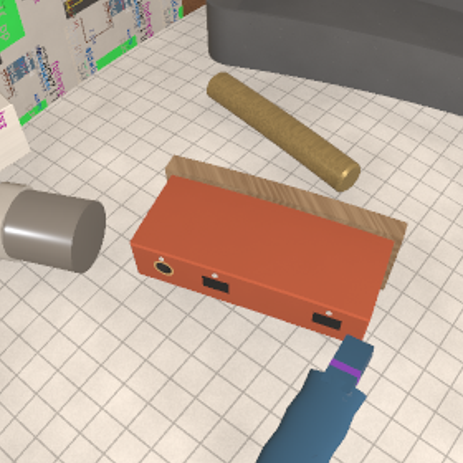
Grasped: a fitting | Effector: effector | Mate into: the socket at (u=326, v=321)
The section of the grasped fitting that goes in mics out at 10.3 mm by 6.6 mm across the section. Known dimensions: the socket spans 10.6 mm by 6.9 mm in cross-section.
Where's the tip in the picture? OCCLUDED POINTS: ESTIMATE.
[360, 344]
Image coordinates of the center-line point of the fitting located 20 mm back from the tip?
[333, 392]
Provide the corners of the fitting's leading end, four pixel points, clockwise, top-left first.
[347, 334], [374, 346], [372, 355], [346, 343]
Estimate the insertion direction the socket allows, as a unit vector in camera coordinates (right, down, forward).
[0.35, -0.84, 0.41]
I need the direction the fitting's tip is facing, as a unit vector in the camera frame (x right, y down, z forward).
[0.50, -0.77, 0.38]
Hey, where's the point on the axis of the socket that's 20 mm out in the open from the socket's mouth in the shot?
[309, 369]
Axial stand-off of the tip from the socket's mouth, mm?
8.4 mm
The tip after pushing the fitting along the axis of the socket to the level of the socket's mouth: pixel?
[366, 324]
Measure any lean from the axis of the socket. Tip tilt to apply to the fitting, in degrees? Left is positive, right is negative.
+10°
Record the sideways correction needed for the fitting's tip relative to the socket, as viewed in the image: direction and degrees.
Left, 10°
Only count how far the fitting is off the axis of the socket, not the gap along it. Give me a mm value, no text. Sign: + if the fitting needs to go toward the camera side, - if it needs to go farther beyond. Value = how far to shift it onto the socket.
-7.2
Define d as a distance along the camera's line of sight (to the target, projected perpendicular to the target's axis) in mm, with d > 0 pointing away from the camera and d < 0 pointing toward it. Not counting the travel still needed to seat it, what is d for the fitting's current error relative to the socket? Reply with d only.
-7.2
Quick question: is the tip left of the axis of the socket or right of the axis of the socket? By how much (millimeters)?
13.6 mm right
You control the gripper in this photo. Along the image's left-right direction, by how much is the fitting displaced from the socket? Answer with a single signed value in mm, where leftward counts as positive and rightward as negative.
-13.6 mm
